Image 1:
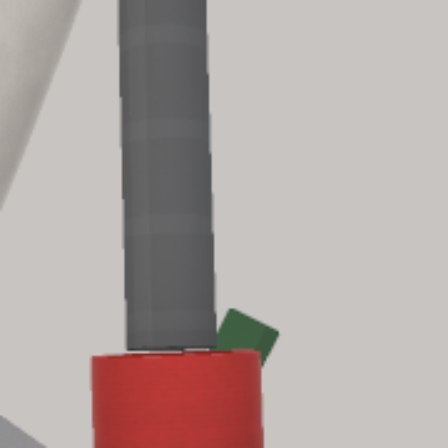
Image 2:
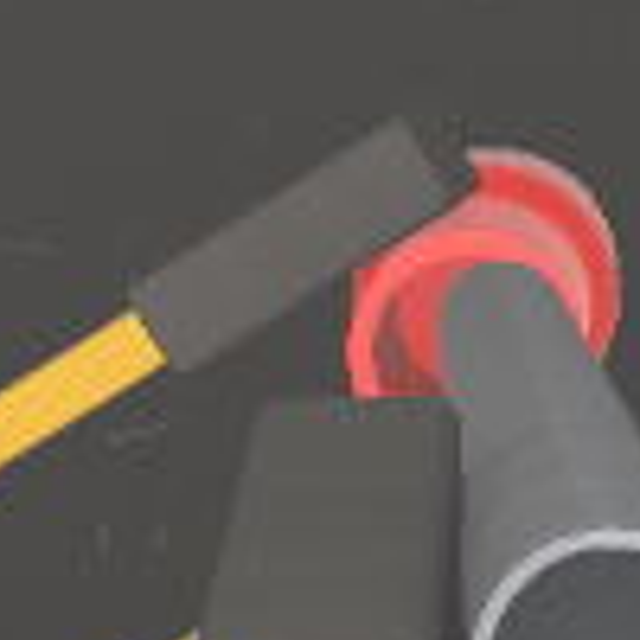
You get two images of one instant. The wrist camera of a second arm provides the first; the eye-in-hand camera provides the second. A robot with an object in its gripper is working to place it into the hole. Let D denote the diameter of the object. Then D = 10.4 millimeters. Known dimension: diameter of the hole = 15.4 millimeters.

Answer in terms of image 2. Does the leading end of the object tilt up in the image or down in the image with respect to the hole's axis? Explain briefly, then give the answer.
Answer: Leading end at (502, 324)
50 mm back along its center line: (526, 398)
If it were straight, that would be at (477, 422)
The difference has a component of 23.9 px up in the image
At about 15.64 px/mm, that's 23.9 / 15.64 = 1.5 mm
Its tail end leans asin(1.5 / 50) = 2° that way, so its leading end points down in the image
=> down
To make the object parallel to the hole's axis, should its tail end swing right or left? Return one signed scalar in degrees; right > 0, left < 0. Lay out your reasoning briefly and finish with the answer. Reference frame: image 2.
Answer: Leading end at (502, 324)
50 mm back along its center line: (526, 398)
If it were straight, that would be at (477, 422)
The difference has a component of 48.3 px right
At about 15.68 px/mm, that's 48.3 / 15.68 = 3.1 mm
Its tail end leans asin(3.1 / 50) = 4° that way, so its leading end points left
=> -4
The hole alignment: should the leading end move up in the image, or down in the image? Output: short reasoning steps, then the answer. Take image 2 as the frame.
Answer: Leading end at (502, 324), hole at (468, 351)
Gap along the axis ≈ 0.5 mm
Pushed straight in, it lands at (502, 323)
Its miss has a component of 28.1 px up in the image
Scale that way ≈ 12.47 px/mm
Offset = 28.1 / 12.47 = 2.3 mm
=> down
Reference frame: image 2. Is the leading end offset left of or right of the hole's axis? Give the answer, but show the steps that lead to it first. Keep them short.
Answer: Leading end at (502, 324), hole at (468, 351)
Gap along the axis ≈ 0.5 mm
Pushed straight in, it lands at (502, 323)
Its miss has a component of 34.9 px right
Scale that way ≈ 12.5 px/mm
Offset = 34.9 / 12.5 = 2.8 mm
=> right
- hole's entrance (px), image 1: (175, 353)
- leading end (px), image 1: (171, 348)
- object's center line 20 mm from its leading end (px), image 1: (166, 176)
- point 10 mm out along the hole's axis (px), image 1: (172, 264)
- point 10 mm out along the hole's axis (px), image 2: (462, 369)
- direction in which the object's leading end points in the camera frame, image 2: [-0.05, 0.01, 1.00]
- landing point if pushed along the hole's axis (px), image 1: (171, 353)
